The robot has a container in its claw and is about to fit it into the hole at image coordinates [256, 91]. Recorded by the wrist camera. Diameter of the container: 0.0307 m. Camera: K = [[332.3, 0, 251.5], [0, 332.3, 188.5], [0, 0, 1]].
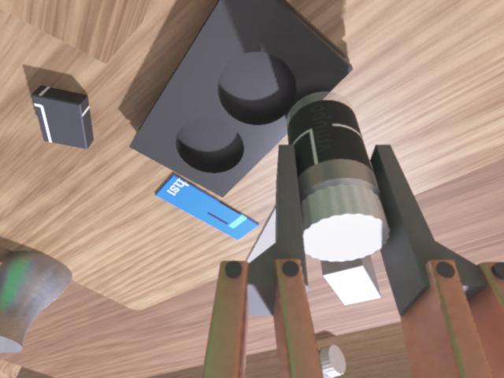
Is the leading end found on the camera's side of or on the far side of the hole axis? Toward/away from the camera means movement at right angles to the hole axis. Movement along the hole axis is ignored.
far side
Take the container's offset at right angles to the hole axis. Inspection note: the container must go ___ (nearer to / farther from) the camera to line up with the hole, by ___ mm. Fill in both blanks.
Nearer to, 15.3 mm
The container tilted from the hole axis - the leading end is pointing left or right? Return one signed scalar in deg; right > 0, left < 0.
-1
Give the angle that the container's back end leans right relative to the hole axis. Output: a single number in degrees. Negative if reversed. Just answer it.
1
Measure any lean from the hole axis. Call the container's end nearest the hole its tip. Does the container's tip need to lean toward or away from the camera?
It needs to lean away from the camera.
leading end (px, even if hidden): (319, 118)
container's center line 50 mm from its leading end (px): (336, 202)
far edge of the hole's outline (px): (261, 125)
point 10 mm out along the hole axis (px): (256, 102)
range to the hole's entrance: 15.5 cm
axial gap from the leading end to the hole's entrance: 2.5 mm
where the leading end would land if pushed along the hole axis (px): (318, 115)
